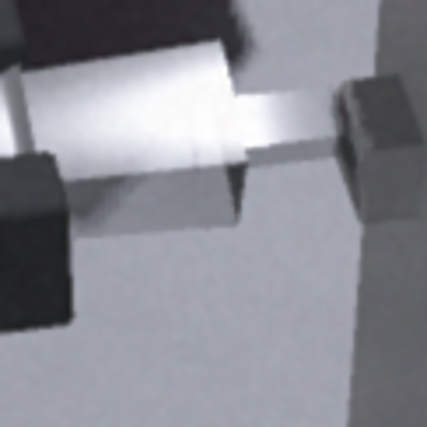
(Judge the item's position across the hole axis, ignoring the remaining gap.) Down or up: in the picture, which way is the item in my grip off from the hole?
up
